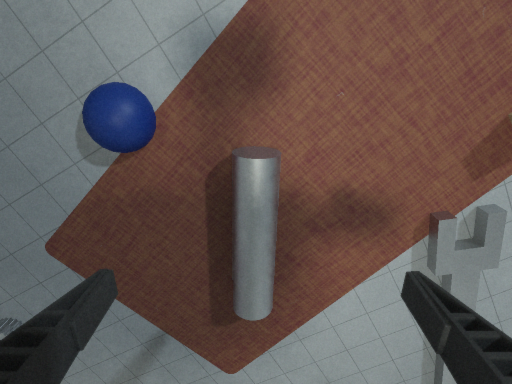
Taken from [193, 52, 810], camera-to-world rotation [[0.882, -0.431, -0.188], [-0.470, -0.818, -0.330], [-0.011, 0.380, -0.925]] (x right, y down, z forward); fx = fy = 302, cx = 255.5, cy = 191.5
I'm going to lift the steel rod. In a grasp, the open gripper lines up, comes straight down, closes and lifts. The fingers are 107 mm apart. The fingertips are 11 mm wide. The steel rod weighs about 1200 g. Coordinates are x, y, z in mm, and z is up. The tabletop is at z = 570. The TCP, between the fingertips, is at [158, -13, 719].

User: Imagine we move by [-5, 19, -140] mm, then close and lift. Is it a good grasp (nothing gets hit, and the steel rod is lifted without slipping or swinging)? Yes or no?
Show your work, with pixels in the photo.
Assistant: Open fingertips: [173, 150] and [310, 150]
Their height above the table: 9 mm
Way in: clear.
The fingers overlap it by 28 mm from their tips.
Width at the pads: 36 mm
Once gripped, the pads press on it head-on.
Weight: about 1200 g
Center of mass: [254, 237], 72 mm horizontally from the middle of where it's gripped
That's more twist than the pads can resist.
Answer: No
